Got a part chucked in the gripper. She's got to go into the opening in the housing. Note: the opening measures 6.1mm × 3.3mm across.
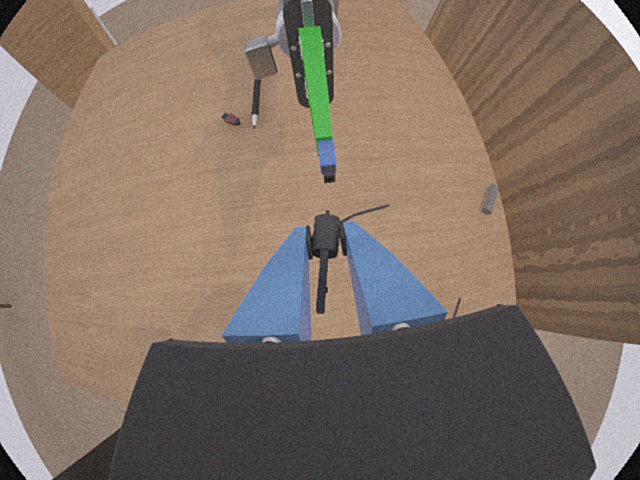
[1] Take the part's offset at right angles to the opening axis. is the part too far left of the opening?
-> yes
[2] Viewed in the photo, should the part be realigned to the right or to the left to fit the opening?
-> Right
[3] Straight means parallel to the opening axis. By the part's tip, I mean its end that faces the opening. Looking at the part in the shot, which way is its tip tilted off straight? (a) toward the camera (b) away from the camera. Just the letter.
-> b
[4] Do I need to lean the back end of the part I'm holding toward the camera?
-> No.
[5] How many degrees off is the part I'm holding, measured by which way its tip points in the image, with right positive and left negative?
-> 8.4°
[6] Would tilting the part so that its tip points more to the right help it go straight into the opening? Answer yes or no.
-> no
